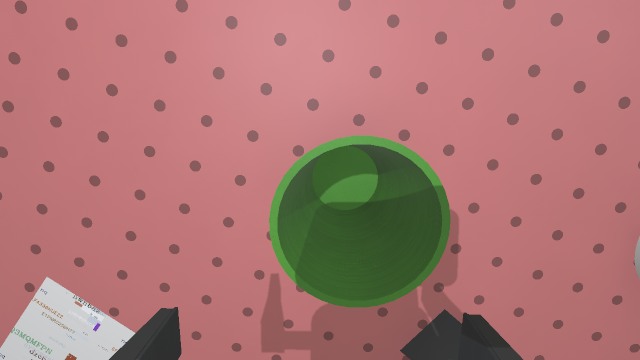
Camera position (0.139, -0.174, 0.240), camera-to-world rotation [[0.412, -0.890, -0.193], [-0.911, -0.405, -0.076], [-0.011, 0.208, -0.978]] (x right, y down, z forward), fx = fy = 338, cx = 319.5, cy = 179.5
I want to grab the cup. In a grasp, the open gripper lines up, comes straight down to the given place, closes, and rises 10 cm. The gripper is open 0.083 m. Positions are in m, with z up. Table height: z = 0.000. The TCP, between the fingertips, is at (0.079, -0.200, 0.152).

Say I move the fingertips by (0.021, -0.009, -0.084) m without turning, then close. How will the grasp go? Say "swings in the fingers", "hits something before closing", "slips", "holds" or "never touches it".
holds

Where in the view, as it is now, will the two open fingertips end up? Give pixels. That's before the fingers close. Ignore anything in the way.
(274, 202) and (430, 205)

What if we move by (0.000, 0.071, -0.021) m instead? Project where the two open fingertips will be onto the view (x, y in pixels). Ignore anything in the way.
(9, 213) and (251, 218)

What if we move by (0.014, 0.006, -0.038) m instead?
(216, 234) and (425, 238)
